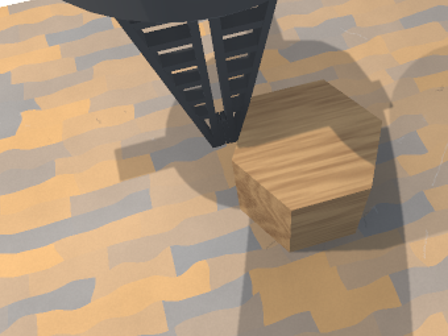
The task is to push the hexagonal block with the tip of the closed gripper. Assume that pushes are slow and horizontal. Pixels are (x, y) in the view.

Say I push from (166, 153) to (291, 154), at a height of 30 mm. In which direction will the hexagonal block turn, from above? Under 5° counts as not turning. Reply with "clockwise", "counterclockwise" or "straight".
straight
